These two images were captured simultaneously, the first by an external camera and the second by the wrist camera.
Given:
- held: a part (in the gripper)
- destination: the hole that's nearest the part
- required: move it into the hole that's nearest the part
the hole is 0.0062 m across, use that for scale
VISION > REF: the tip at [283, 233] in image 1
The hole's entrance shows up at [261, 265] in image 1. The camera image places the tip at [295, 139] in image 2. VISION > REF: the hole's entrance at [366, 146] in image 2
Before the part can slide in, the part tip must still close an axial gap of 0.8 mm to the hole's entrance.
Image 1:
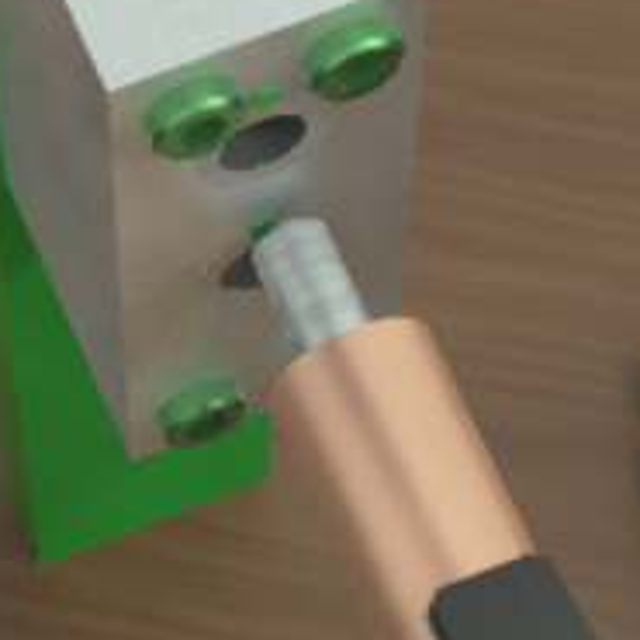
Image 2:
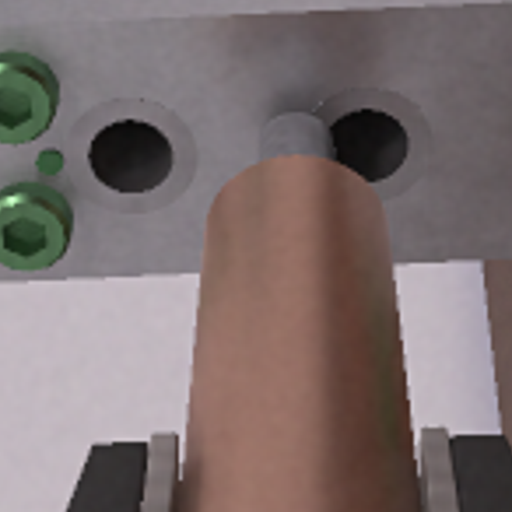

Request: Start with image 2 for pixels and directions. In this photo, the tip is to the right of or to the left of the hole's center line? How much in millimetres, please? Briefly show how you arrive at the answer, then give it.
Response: Tip at [295, 139], hole at [366, 146]
Gap along the axis ≈ 0.8 mm
Pushed straight in, it lands at [295, 133]
Its miss has a component of 69.8 px left
Scale that way ≈ 13.64 px/mm
Offset = 69.8 / 13.64 = 5.1 mm
Answer: left, 5.1 mm
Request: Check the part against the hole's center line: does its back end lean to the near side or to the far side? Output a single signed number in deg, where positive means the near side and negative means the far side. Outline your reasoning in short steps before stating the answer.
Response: Tip at [295, 139]
30 mm back along its center line: [299, 470]
If it were straight, that would be at [299, 470]
The difference has a component of 0.1 px to the far side
At about 15.61 px/mm, that's 0.1 / 15.61 = 0.0 mm
Its back end leans asin(0.0 / 30) = 0° that way
Answer: 0
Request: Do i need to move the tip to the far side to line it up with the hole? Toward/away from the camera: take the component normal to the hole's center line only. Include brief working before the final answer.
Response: Image 2: tip at [295, 139], hole at [366, 146]
Image 1: tip at [283, 233], hole at [261, 265]
Let g be the gap along the axis, d the offset away from image 2's camera, and s the offset to the right in image 2
s ≈ -5.1 mm
In image 2 it looks -0.9 mm out along the axis: 0.55 g + 0.83 d + 0.04 s = -0.9
In image 1 it looks -1.3 mm out along the axis: 0.91 g - 0.08 d + 0.41 s = -1.3
Solving: g = 0.8 mm, d = -1.3 mm
Answer: yes
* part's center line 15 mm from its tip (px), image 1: [371, 418]
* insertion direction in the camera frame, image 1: [-0.39, -0.86, 0.33]
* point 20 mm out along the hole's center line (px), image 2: [385, 338]
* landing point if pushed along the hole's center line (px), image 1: [279, 223]
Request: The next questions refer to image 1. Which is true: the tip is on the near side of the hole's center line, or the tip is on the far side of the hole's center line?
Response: near side
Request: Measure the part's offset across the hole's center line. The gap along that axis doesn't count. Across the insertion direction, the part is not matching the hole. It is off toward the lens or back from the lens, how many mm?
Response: Toward the lens, 4.8 mm.
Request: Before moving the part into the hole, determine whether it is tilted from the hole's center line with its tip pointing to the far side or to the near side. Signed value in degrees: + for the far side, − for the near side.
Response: 0
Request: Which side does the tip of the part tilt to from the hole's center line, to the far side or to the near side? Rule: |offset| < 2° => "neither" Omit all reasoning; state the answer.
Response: neither
